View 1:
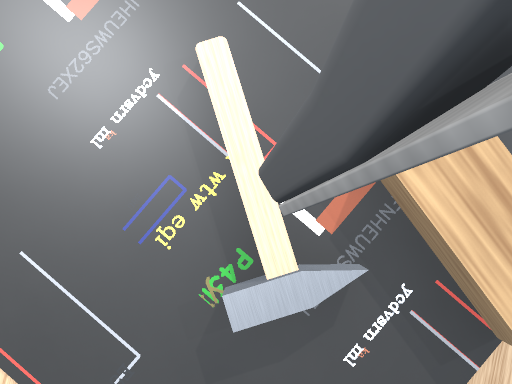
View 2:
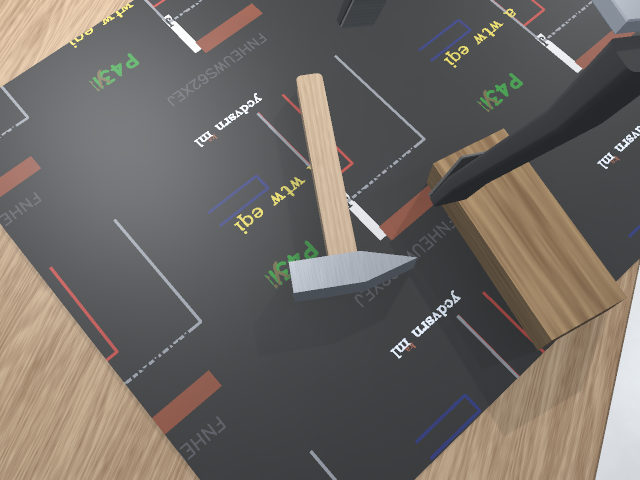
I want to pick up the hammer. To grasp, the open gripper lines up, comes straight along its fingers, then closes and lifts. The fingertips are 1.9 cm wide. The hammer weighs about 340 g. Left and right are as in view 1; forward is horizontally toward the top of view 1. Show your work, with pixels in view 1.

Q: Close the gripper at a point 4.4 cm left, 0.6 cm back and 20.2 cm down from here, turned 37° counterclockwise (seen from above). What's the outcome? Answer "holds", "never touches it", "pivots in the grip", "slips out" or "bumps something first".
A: Open fingertips: (175, 241) and (310, 297)
Their height above the table: 0.9 cm
Way in: a finger hits the hammer at (330, 284).
Answer: bumps something first
